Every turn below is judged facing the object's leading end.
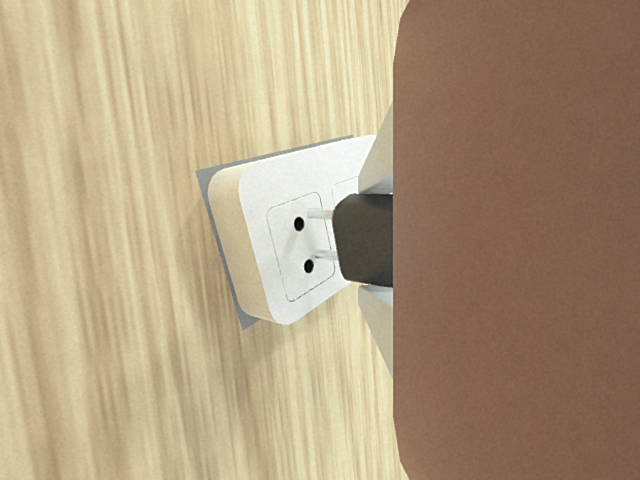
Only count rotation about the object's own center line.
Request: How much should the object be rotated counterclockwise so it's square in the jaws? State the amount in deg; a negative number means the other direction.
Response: +26
